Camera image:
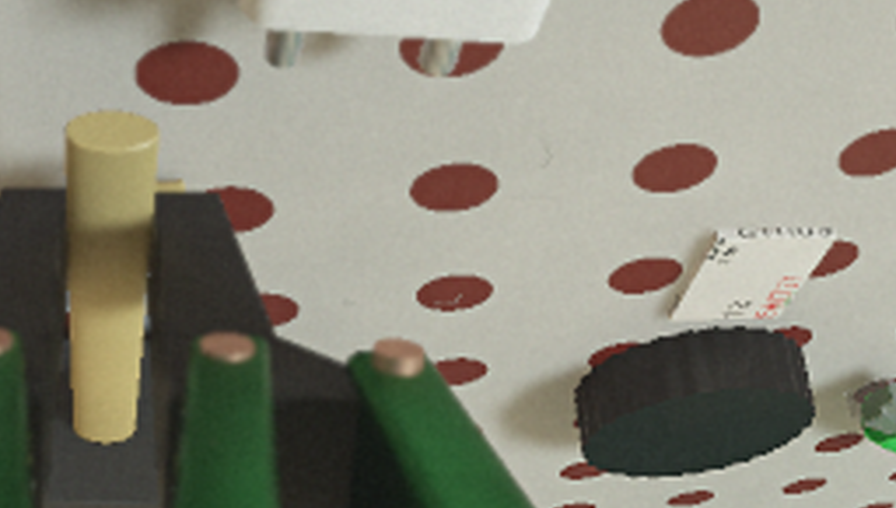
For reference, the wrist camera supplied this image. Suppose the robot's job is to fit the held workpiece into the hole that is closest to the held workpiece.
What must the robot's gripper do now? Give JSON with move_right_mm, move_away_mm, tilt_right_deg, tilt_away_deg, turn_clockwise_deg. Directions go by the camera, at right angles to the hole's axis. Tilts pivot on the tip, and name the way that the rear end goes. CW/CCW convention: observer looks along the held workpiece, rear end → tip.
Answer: {"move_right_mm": 0.0, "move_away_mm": 0.1, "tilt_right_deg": 0, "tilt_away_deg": 0, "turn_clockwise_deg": 0}
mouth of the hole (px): (104, 427)
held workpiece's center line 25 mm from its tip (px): (105, 369)
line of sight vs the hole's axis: 22°
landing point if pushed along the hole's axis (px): (104, 428)
